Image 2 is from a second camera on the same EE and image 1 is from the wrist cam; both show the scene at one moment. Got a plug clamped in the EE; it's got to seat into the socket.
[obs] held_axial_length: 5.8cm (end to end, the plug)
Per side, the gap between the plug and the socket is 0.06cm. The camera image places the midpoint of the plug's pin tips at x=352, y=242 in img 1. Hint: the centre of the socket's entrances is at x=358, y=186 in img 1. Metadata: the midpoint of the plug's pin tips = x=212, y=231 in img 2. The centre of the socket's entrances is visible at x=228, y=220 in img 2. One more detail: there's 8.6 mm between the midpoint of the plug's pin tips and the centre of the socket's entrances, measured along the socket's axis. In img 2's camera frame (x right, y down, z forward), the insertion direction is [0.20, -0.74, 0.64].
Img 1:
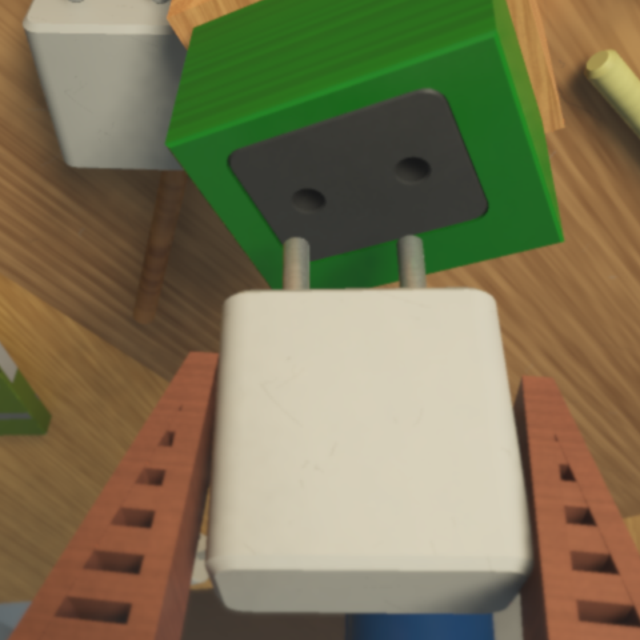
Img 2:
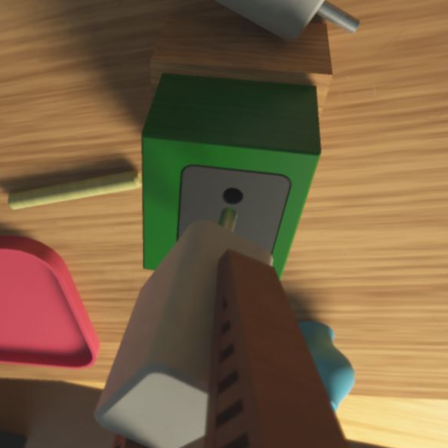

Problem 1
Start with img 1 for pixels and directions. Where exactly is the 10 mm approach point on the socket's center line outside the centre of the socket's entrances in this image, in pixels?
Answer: x=357, y=229
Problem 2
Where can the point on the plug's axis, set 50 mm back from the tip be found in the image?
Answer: x=364, y=532
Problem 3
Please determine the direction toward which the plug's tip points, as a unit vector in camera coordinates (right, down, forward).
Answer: [0.02, -0.82, 0.57]
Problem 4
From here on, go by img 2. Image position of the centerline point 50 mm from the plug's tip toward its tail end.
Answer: x=169, y=385
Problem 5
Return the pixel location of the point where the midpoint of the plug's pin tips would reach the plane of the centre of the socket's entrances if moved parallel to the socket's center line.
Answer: x=215, y=212
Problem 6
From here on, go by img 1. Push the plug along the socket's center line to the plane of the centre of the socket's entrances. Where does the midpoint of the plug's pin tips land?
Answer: x=353, y=206
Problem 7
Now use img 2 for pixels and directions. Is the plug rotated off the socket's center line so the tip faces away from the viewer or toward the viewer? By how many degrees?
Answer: toward, 1°
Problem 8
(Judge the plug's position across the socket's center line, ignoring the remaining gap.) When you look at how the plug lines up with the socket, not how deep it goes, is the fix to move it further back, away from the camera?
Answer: Yes
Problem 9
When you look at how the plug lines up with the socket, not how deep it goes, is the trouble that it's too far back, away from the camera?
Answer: No
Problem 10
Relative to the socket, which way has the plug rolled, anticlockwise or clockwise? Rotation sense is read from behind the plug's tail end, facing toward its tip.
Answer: clockwise
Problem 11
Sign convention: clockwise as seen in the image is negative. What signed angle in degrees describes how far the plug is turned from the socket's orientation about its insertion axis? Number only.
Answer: -23
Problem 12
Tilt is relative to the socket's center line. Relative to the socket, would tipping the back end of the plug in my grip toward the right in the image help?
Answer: Yes
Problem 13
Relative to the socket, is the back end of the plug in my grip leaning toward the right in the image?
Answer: No
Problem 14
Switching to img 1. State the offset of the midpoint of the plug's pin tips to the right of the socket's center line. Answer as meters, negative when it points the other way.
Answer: -0.0008
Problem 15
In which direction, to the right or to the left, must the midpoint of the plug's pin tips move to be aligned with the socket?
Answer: right
